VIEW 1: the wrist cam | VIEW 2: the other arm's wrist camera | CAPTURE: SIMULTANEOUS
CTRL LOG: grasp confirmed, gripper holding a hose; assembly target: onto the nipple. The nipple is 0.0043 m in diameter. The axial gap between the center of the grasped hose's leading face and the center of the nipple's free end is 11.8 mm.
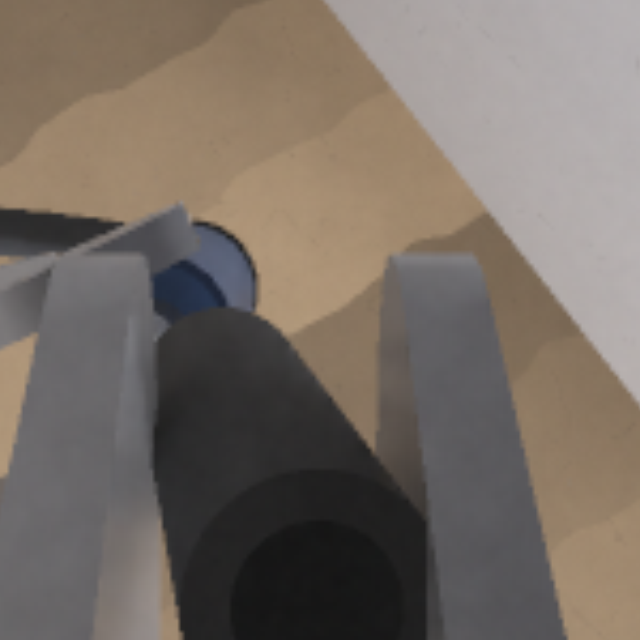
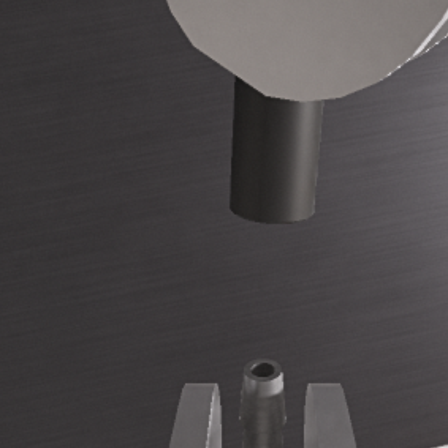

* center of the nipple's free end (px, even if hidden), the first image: [104, 394]
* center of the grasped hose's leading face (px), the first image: [221, 388]
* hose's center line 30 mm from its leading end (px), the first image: [293, 552]
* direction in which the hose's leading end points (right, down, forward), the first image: [-0.07, 0.04, 1.00]
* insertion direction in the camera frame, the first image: [0.08, 0.03, 1.00]
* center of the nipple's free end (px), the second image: [262, 369]
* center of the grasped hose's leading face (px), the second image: [271, 212]
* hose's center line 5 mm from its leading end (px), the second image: [275, 156]
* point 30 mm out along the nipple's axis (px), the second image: [262, 6]
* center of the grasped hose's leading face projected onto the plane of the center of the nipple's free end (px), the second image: [270, 324]
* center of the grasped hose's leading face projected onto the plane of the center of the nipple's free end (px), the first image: [239, 350]
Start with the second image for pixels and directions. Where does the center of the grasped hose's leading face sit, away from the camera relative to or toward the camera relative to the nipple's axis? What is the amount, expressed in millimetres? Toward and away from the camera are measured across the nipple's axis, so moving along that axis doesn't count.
away, 7 mm
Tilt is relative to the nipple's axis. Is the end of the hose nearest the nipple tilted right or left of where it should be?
left
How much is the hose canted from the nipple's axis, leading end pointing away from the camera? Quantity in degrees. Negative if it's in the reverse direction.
-8
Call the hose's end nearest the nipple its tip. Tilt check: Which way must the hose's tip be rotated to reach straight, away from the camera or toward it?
The tip must be rotated 8° away from the camera.
